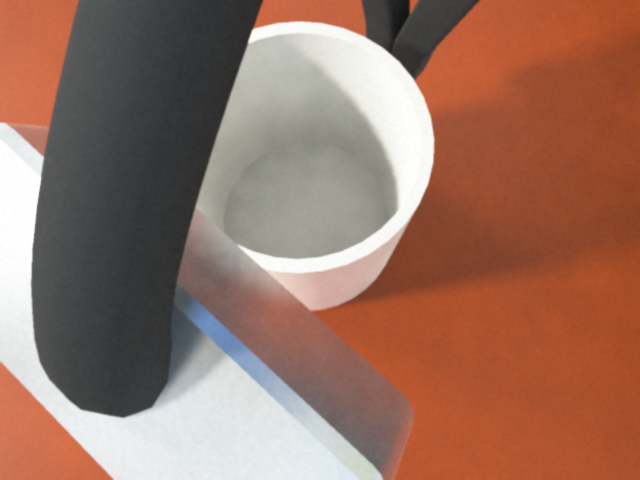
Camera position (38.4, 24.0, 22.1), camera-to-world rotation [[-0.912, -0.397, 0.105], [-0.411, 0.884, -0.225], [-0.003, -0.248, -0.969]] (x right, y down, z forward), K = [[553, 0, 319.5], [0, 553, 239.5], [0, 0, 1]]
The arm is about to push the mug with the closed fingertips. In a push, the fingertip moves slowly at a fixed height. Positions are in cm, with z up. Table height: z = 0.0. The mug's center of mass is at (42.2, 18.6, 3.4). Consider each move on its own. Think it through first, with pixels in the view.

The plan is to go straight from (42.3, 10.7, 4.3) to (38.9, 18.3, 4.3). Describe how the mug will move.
Center of mass: (286, 194)
Path: (371, 2) to (378, 215)
Looking along the push, its line passes 3.1 cm left of the center of mass.
Pushing on the left turns it clockwise.
Answer: It slides, and turns clockwise by about 40° (seen from above).

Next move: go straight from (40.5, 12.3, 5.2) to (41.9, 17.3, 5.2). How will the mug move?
Center of mass: (286, 194)
Path: (405, 40) to (309, 146)
The line of the push goes through the center of mass.
That leaves almost no lever to turn it.
Answer: It slides along with almost no turn.

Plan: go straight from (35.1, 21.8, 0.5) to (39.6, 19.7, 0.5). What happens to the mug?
Center of mass: (286, 194)
Path: (424, 366) to (338, 268)
Looking along the push, its line passes 0.1 cm right of the center of mass.
That leaves almost no lever to turn it.
Answer: It slides along with almost no turn.
